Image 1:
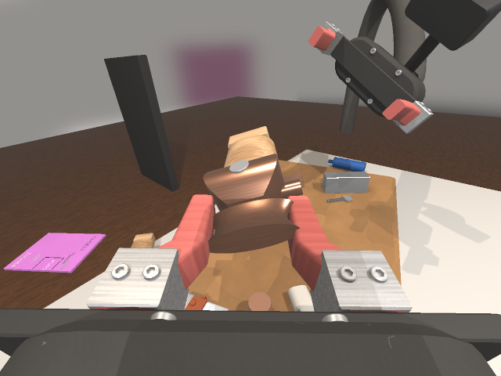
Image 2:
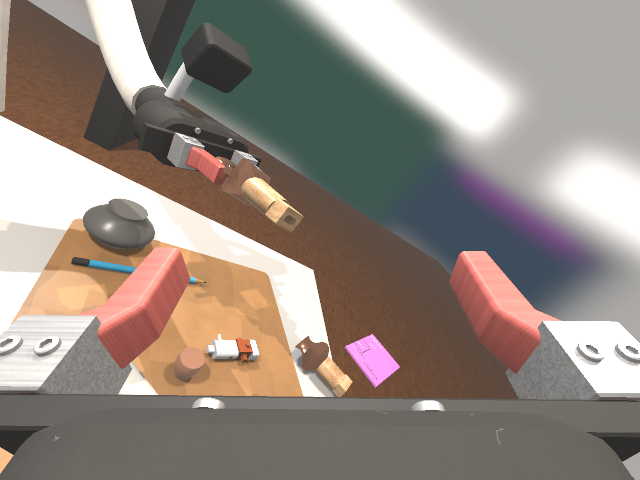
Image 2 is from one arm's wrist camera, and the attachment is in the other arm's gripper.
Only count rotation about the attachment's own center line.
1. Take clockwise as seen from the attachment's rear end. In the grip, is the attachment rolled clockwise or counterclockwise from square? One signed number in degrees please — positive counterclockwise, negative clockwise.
+18
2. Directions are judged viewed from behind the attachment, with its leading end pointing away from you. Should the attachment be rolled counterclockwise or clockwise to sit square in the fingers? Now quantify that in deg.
Clockwise, 18°
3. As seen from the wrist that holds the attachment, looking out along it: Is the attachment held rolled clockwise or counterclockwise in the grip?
Counterclockwise
